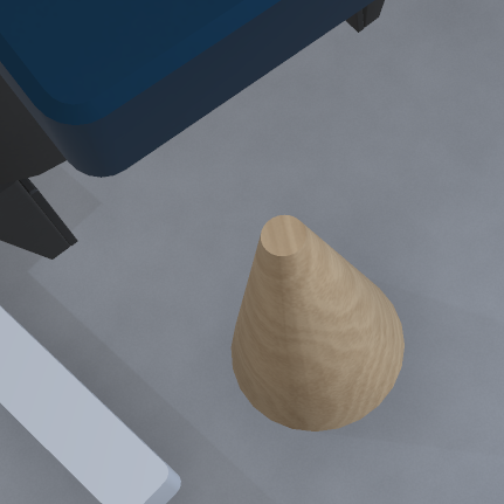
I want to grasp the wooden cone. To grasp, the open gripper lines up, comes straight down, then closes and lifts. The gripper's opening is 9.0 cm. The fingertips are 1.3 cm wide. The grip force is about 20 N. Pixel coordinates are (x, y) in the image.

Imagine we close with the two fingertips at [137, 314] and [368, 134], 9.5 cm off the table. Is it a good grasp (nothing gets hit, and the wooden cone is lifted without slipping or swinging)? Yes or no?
No
